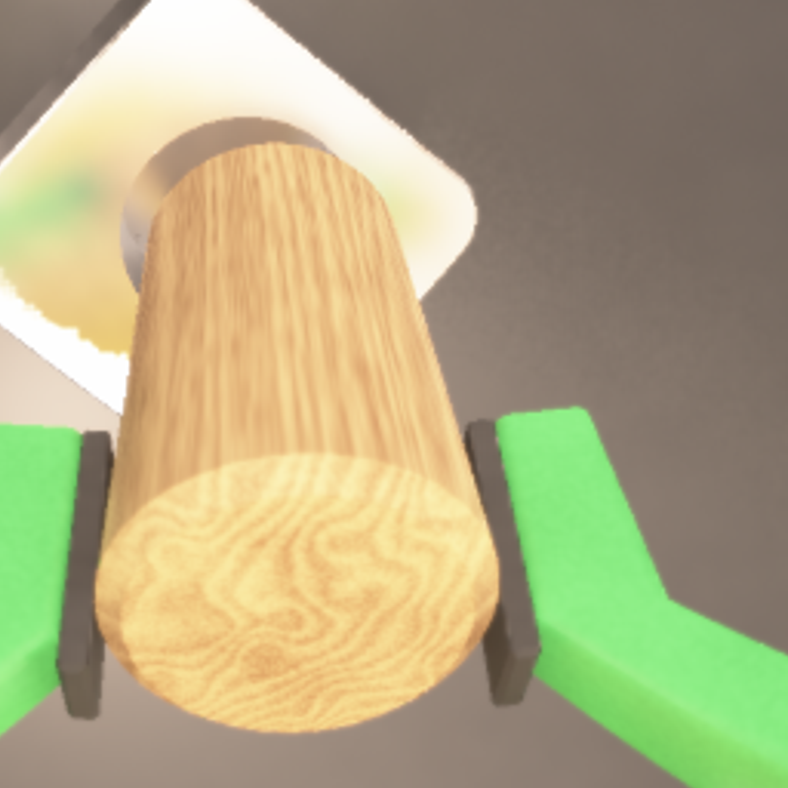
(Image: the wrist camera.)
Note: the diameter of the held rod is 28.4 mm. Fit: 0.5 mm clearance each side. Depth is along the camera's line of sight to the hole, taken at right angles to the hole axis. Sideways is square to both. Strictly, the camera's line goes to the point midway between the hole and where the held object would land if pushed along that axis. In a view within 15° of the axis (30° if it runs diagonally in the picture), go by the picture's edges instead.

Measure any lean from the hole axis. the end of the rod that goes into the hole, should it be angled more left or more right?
left
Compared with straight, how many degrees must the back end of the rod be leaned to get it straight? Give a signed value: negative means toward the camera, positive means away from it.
-6°
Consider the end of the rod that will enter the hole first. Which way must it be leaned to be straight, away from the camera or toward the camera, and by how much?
Away from the camera, 6°
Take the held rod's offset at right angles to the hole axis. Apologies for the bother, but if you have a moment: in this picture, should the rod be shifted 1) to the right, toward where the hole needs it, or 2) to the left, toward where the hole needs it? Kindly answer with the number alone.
2
